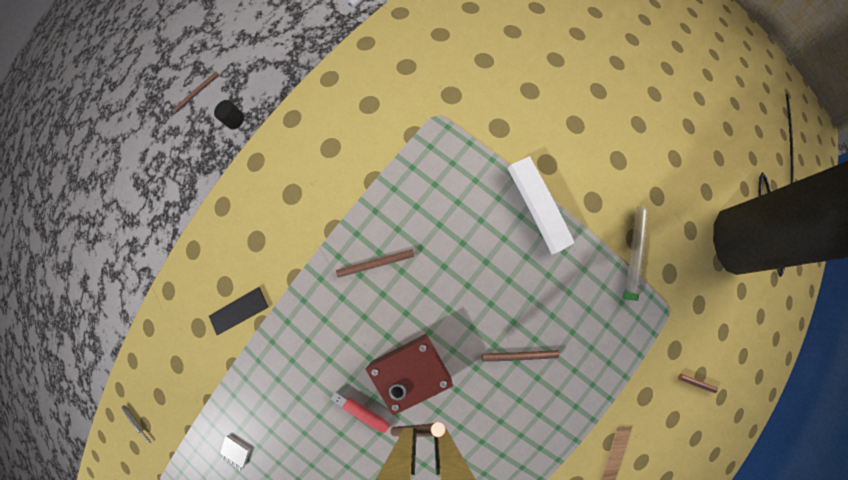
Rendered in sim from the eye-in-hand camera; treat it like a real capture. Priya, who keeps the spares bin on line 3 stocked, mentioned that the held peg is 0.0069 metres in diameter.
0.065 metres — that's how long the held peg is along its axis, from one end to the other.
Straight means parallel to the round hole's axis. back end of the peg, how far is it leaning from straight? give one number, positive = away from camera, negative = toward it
-31°

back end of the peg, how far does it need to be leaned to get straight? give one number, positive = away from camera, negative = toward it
+31°

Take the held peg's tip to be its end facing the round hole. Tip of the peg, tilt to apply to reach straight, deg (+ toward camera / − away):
31°

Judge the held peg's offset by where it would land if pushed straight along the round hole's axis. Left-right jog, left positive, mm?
6.3 mm

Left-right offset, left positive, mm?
-6.3 mm

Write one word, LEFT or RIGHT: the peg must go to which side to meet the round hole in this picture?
LEFT

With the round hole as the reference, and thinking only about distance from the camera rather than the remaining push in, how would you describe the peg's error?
Further from the camera than the target

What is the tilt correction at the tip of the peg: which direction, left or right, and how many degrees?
Right, 16°
